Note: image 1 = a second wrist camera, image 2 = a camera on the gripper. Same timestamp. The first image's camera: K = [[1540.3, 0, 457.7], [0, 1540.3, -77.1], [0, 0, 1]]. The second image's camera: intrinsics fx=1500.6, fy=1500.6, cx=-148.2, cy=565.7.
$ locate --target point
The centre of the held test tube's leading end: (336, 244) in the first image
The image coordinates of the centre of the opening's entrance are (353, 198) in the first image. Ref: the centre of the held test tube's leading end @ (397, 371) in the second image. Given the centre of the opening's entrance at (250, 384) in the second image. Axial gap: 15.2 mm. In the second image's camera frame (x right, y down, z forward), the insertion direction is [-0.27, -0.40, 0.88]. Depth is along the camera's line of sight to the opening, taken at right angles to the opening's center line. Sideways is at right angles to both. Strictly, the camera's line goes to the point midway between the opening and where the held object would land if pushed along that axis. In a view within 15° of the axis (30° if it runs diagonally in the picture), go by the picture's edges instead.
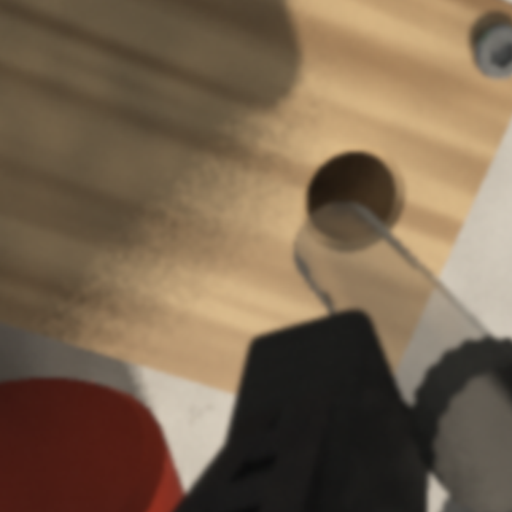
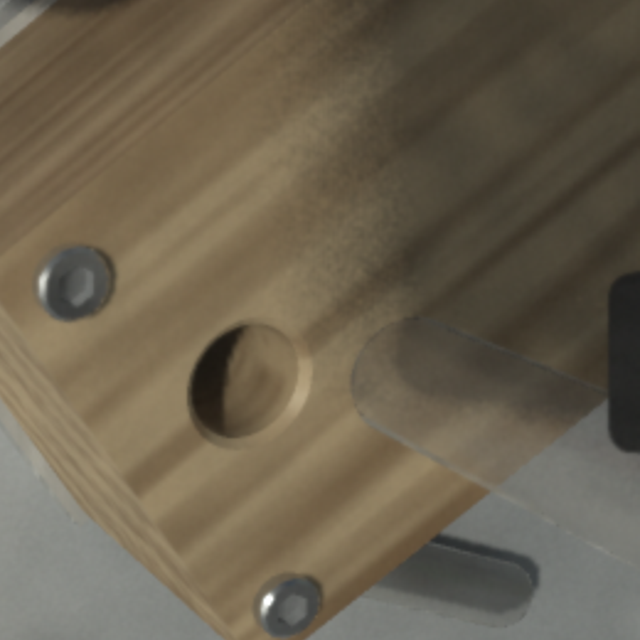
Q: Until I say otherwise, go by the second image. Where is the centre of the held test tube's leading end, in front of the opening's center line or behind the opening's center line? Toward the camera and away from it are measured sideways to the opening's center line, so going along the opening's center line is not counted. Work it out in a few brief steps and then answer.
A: The second image: tip at (397, 371), opening at (250, 384)
The first image: tip at (336, 244), opening at (353, 198)
Let g be the gap along the axis, d the offset away from the second image's camera, and s the offset downward in the second image
s ≈ -6.5 mm
In the second image it looks 9.2 mm out along the axis: 0.57 g + 0.82 d + 0.03 s = 9.2
In the first image it looks 2.0 mm out along the axis: 0.43 g - 0.67 d + 0.6 s = 2.0
Solving: g = 15.2 mm, d = 0.9 mm
Final answer: behind
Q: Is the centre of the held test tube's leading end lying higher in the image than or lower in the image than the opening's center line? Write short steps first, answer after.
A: Tip at (397, 371), opening at (250, 384)
Gap along the axis ≈ 15.2 mm
Pushed straight in, it lands at (295, 322)
Its miss has a component of 76.6 px toward the top of the picture
Scale that way ≈ 11.7 px/mm
Offset = 76.6 / 11.7 = 6.5 mm
Final answer: higher
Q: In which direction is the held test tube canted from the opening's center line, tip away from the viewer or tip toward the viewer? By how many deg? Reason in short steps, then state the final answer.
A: If it were straight, the held test tube would be seen about 39° from end-on
It's seen about 40° from end-on
Its tail end leans 40 - 39 = 1° away from the viewer, so its tip points toward the viewer
Final answer: toward, 1 degree
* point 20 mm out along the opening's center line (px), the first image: (413, 261)
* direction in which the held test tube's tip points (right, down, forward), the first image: [-0.35, -0.13, 0.93]
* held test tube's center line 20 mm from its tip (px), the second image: (576, 456)
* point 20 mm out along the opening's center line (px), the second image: (380, 460)
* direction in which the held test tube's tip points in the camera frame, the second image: [-0.29, -0.40, 0.87]
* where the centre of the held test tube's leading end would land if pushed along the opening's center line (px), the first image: (296, 197)
